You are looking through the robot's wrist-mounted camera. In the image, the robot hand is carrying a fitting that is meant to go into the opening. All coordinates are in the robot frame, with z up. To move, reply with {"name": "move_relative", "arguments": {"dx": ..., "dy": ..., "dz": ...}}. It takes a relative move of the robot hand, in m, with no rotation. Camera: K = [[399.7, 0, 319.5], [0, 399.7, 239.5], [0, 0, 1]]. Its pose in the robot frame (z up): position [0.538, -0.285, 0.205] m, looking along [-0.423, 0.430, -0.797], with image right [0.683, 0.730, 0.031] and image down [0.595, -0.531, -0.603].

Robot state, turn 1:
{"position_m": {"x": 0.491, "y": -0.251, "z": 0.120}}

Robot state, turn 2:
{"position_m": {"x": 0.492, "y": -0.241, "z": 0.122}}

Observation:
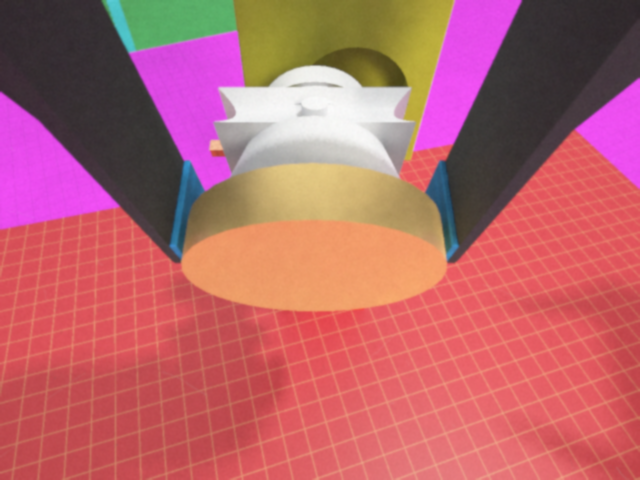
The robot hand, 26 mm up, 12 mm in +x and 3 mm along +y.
{"name": "move_relative", "arguments": {"dx": 0.012, "dy": 0.003, "dz": 0.026}}
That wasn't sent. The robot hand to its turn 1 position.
{"name": "move_relative", "arguments": {"dx": -0.001, "dy": -0.010, "dz": -0.002}}
